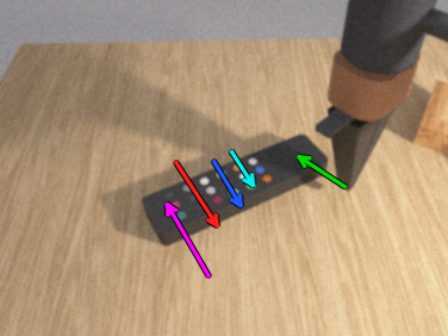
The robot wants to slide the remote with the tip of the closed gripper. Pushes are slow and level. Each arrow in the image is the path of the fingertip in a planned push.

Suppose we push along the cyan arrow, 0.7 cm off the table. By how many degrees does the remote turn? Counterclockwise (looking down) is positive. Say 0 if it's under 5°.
-19
